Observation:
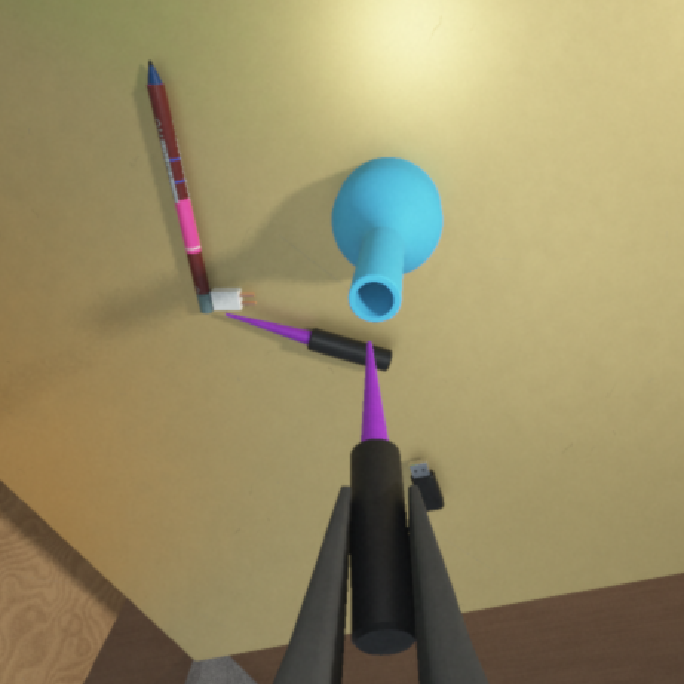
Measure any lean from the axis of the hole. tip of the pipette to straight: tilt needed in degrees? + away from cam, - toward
+5°
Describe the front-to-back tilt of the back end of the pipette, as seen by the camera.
Leaning away from the camera
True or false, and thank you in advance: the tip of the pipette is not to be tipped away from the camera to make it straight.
False
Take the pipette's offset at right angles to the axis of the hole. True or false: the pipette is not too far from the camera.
False
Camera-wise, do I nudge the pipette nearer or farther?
nearer
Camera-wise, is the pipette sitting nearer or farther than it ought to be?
farther
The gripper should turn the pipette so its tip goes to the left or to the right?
So the tip goes to the right.
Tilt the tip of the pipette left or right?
Right
